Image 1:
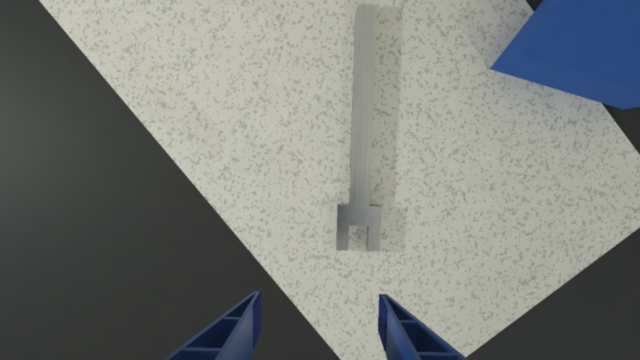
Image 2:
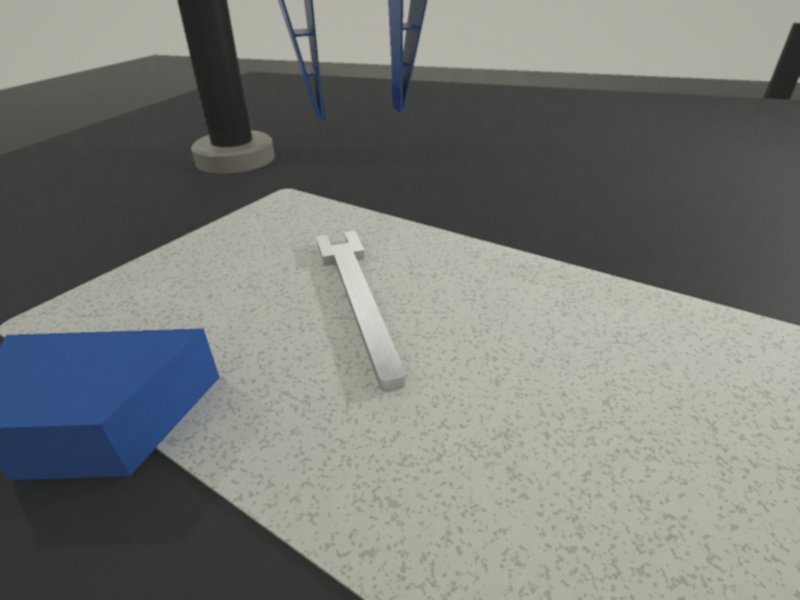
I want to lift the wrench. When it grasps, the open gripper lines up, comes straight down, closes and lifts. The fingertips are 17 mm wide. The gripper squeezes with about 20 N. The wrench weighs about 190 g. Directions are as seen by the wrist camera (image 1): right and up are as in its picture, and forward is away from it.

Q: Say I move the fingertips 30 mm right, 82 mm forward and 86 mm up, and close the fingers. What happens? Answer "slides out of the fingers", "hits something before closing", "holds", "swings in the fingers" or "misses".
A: misses

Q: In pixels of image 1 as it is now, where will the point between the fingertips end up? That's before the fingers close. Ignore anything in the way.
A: (362, 142)
